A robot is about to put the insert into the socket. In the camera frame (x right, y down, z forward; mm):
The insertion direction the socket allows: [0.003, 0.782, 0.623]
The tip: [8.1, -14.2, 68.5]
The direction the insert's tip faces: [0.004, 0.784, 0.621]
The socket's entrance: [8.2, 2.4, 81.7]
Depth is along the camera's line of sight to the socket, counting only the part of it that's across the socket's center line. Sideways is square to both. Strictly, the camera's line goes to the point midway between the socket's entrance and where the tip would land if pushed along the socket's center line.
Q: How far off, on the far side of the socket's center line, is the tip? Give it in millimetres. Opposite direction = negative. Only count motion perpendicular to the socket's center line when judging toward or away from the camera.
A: 0.0
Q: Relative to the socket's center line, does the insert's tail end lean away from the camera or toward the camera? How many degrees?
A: 0°
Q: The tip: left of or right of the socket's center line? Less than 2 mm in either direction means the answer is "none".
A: none
